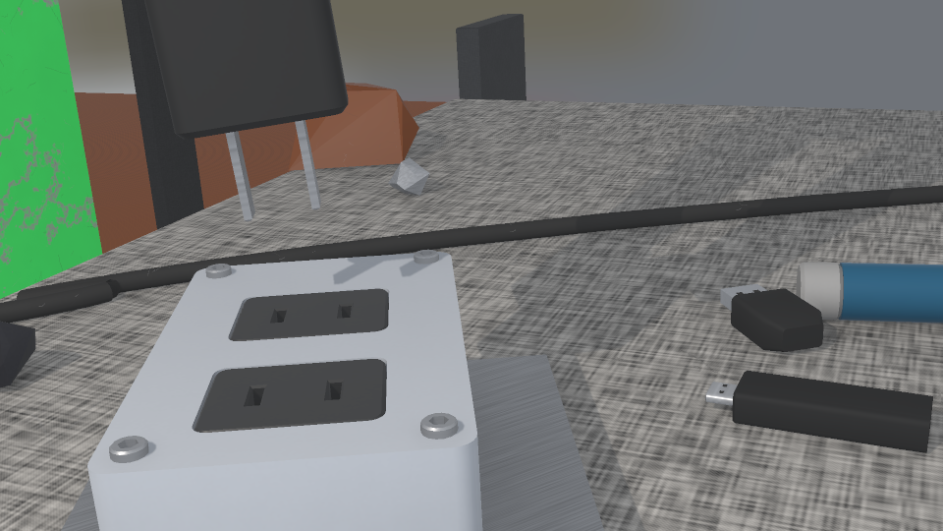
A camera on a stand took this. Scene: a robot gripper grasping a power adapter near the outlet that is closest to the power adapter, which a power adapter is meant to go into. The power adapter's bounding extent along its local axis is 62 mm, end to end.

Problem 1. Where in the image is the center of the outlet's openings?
(312, 312)
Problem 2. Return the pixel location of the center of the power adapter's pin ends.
(283, 212)
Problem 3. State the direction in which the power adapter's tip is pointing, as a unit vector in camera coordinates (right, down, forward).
[0.15, 0.95, 0.27]
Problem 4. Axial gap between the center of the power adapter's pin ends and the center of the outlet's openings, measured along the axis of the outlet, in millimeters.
19.9 mm
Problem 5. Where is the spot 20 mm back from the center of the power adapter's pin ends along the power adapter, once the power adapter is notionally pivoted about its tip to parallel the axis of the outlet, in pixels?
(271, 107)
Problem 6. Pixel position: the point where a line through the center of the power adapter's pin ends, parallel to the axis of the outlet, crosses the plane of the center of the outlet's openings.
(294, 310)
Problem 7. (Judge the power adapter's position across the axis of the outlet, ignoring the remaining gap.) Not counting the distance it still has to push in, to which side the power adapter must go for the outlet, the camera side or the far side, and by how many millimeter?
To the camera side, 2.6 mm.
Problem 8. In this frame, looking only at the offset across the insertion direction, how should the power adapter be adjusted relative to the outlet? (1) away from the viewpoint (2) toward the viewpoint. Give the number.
2
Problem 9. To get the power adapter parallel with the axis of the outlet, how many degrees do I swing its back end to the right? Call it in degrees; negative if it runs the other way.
5
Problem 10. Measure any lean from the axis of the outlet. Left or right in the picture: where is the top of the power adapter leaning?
Left
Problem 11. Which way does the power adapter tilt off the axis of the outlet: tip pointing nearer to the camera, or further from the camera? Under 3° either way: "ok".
nearer
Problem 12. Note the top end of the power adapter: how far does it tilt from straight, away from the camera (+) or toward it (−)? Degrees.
4°
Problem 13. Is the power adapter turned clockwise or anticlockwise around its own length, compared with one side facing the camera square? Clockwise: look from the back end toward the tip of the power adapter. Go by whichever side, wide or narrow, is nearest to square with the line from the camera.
clockwise
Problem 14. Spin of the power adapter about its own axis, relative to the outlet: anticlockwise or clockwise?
anticlockwise
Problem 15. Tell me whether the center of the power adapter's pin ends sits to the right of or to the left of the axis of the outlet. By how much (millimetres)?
3.3 mm left
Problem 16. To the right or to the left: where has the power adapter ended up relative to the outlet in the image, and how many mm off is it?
To the left, 3.3 mm
